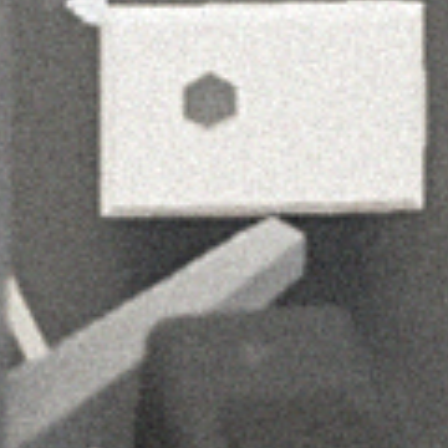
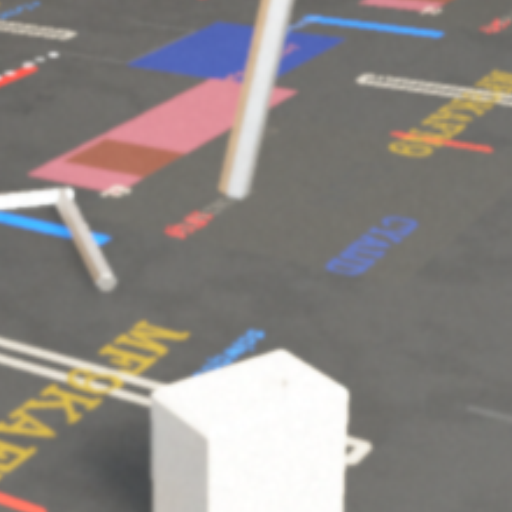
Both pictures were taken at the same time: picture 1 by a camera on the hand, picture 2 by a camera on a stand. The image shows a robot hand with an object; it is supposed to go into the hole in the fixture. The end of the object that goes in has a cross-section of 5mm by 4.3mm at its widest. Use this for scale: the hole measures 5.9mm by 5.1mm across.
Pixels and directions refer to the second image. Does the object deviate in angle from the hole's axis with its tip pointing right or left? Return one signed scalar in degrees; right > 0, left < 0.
-12
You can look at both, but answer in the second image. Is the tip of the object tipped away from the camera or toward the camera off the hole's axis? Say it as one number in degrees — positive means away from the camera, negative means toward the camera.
-8
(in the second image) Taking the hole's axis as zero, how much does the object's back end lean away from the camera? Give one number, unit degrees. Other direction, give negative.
+8
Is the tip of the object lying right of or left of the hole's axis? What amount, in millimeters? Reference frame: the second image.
7.6 mm left
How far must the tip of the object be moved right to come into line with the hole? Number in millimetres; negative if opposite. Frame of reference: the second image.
+7.6
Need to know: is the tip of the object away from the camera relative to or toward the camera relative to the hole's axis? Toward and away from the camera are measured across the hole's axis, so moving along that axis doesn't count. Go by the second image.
Away
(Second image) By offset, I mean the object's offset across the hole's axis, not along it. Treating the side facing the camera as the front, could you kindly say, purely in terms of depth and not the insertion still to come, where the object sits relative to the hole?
Behind it
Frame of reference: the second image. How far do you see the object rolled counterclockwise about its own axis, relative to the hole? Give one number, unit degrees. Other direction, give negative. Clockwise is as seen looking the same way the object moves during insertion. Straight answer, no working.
0
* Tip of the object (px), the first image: (272, 252)
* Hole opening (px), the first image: (209, 103)
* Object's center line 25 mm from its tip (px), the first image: (186, 316)
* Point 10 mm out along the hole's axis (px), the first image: (212, 111)
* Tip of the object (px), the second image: (232, 194)
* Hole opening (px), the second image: (274, 382)
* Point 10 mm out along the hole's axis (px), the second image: (275, 330)
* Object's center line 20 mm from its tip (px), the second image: (260, 75)
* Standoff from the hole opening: 32.9 mm
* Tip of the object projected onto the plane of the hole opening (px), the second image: (231, 369)
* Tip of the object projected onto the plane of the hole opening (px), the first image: (249, 194)
